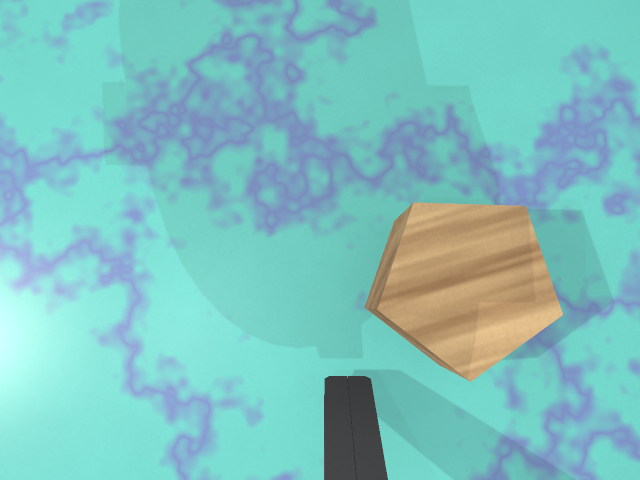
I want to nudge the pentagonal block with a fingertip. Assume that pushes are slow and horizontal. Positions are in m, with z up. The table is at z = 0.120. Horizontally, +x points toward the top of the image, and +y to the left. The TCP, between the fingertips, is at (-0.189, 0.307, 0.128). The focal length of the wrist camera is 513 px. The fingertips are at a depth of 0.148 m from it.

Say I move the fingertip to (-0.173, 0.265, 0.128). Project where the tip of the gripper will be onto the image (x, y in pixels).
(487, 327)

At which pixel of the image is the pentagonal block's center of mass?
(453, 283)

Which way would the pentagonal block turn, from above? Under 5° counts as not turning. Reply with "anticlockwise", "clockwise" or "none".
anticlockwise
